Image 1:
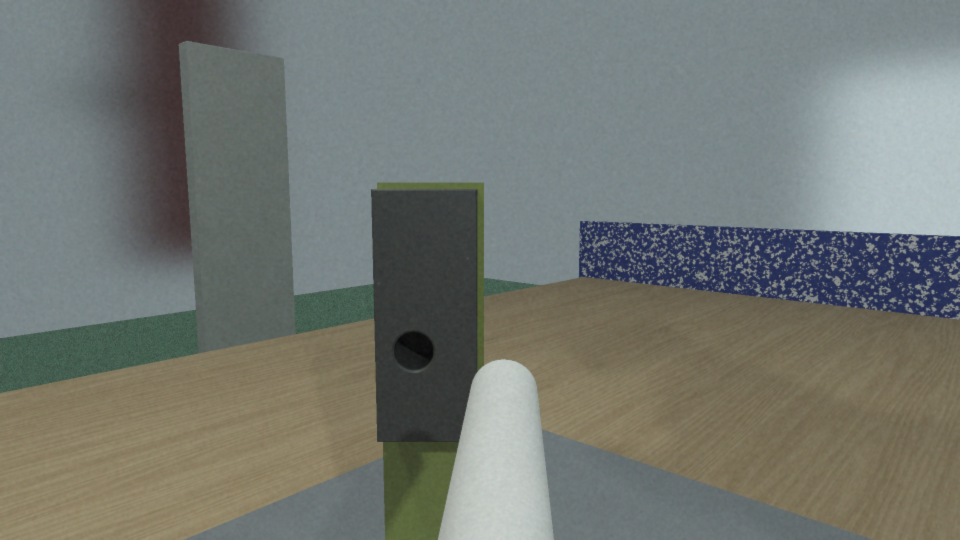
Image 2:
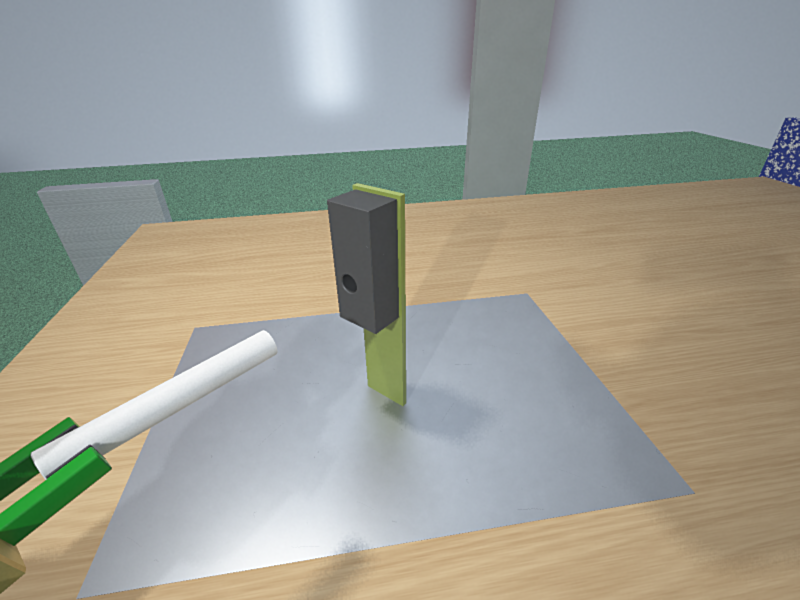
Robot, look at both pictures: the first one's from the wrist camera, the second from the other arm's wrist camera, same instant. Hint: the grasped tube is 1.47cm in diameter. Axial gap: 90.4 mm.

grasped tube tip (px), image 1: x=504, y=391
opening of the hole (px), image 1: x=413, y=351
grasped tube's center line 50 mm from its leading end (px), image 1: x=497, y=515
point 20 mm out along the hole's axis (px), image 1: x=407, y=367
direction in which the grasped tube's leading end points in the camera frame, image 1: [0.06, -0.14, 0.99]
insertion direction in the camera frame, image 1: [0.00, -0.13, 0.99]
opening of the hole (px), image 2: x=348, y=284
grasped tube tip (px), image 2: x=269, y=342
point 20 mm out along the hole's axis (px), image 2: x=329, y=295
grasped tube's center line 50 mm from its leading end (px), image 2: x=175, y=394
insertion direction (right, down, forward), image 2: [0.63, -0.43, 0.65]
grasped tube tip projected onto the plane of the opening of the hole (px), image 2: x=379, y=276
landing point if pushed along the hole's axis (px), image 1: x=494, y=309
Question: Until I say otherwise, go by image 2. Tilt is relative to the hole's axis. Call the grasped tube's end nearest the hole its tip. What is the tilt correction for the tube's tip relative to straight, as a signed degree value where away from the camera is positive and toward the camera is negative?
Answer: +3°
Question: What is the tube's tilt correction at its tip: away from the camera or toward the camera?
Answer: The tip needs 3° away from the camera.
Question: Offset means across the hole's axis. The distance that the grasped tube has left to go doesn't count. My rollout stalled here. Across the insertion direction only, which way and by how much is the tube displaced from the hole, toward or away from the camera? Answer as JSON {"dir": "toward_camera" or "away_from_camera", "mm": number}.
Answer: {"dir": "toward_camera", "mm": 33.5}
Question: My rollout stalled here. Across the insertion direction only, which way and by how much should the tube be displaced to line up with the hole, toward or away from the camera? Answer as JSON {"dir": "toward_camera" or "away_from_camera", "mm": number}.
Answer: {"dir": "away_from_camera", "mm": 33.5}
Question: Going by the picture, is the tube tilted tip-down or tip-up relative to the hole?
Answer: tip-down
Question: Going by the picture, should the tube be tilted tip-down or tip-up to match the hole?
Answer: tip-up
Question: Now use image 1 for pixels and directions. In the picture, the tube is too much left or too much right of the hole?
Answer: Too much right
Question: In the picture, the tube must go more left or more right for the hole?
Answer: More left
